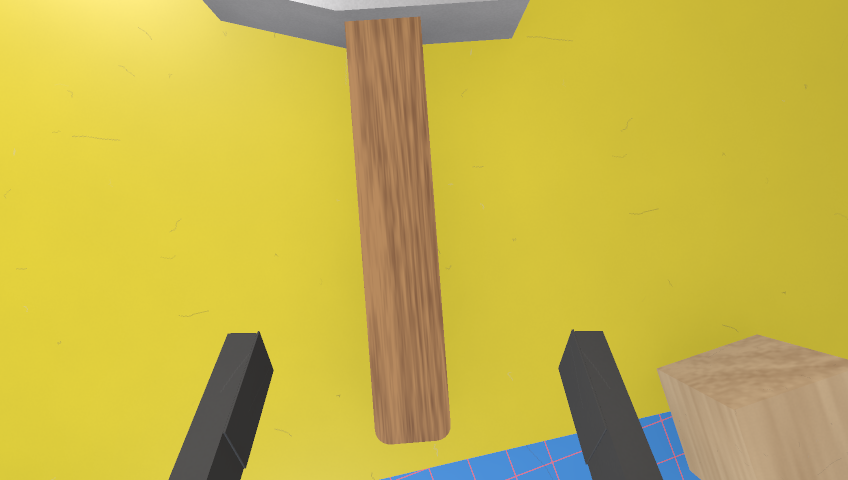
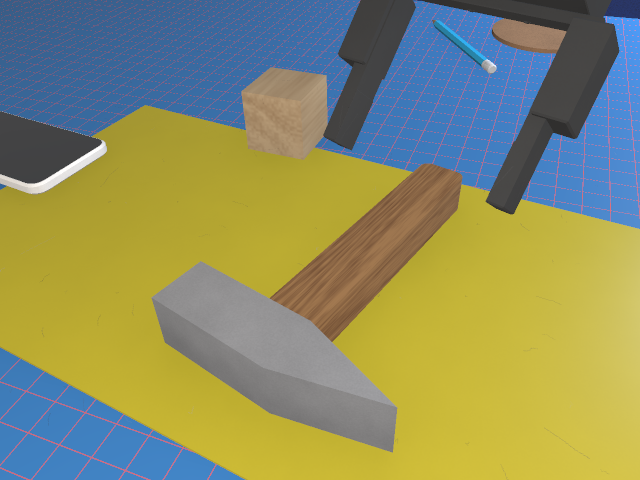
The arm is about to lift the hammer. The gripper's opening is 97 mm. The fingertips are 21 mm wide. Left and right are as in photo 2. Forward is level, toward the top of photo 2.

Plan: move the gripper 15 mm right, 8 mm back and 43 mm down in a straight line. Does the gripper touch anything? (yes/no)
yes
